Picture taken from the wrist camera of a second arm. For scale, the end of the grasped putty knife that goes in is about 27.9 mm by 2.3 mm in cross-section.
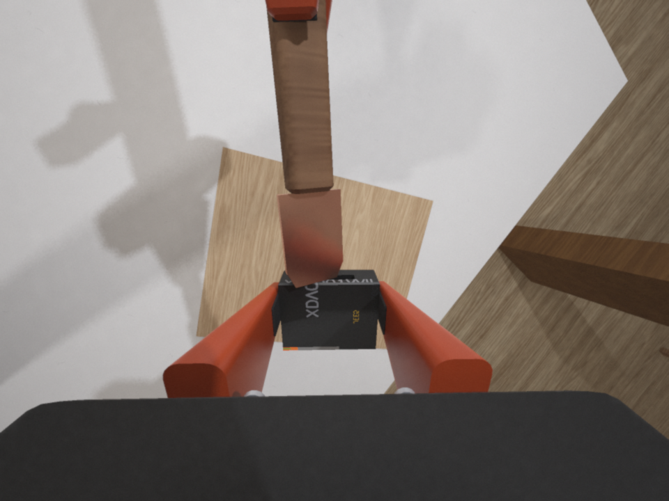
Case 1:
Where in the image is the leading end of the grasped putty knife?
(316, 281)
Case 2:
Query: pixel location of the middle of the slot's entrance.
(323, 277)
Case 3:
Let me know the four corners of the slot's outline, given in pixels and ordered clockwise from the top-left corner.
(292, 275), (354, 274), (355, 279), (291, 280)
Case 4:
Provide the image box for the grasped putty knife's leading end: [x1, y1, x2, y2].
[295, 276, 336, 287]
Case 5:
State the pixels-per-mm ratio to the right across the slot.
2.0
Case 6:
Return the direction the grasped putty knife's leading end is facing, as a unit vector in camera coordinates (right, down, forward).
[0.04, 0.95, 0.32]
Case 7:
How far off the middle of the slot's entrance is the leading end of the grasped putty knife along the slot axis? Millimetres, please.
0.5 mm
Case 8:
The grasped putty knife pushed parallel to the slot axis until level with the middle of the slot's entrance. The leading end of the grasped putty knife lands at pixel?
(316, 282)
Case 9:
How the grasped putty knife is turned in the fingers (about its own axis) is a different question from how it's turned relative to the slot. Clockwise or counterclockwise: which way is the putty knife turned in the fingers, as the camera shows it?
counterclockwise
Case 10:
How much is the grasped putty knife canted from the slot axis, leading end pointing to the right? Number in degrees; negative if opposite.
2.5
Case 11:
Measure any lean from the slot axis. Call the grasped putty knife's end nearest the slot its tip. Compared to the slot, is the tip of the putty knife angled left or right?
Right.
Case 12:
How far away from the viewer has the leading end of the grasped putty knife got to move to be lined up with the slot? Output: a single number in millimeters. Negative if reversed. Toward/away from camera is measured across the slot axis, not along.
5.9
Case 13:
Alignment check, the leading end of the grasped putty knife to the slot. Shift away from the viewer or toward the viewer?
away
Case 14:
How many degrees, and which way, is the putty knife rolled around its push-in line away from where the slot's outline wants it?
26.3° counterclockwise.
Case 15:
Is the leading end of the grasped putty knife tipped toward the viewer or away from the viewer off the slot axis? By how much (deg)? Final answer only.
0.4° toward
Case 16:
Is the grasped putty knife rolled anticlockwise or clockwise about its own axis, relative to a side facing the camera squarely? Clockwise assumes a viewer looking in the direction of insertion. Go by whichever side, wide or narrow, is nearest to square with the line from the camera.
anticlockwise
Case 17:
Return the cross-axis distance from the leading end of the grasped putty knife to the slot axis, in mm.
6.7
